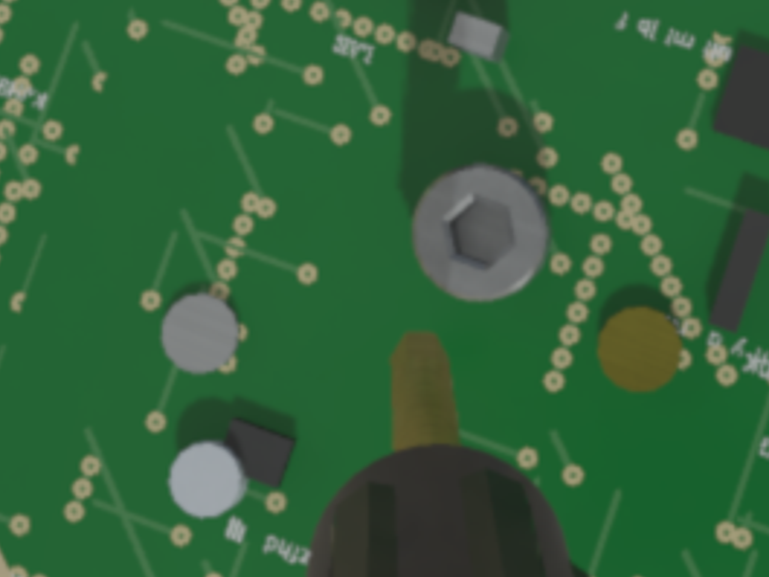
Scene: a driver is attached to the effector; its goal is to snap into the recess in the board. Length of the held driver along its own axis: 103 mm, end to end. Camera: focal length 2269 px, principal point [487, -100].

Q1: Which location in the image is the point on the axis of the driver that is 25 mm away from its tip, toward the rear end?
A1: [426, 437]
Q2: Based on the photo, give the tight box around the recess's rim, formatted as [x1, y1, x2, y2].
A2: [448, 201, 508, 263]
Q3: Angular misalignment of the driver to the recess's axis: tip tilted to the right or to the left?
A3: Left
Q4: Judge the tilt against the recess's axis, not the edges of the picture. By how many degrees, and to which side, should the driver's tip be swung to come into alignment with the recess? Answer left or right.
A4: 9 degrees, right
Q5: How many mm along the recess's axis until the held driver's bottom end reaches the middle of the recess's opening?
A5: Unclear when looking along the axis: roughly 0 to 19 mm. A look from the side would help.
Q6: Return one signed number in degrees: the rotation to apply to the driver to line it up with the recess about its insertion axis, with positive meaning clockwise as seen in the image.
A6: 18
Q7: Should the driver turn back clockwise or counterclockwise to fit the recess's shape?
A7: clockwise
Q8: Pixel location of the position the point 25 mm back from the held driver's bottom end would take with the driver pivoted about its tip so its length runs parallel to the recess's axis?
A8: [375, 374]
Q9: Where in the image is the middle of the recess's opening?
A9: [478, 232]
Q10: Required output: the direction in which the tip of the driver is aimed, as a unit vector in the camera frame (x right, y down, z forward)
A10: [-0.05, -0.04, 1.00]
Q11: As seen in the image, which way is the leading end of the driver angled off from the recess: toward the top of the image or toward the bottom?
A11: top
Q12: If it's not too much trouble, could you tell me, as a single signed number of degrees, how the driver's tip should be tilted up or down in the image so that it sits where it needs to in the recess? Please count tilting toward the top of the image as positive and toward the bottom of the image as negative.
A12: -11°
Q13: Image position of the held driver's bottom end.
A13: [419, 356]
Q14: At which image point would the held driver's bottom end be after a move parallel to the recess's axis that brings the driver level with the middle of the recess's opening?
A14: [428, 352]
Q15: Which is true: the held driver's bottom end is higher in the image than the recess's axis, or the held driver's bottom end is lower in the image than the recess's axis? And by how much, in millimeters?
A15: 10.6 mm lower
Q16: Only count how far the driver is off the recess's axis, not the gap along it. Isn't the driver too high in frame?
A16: No
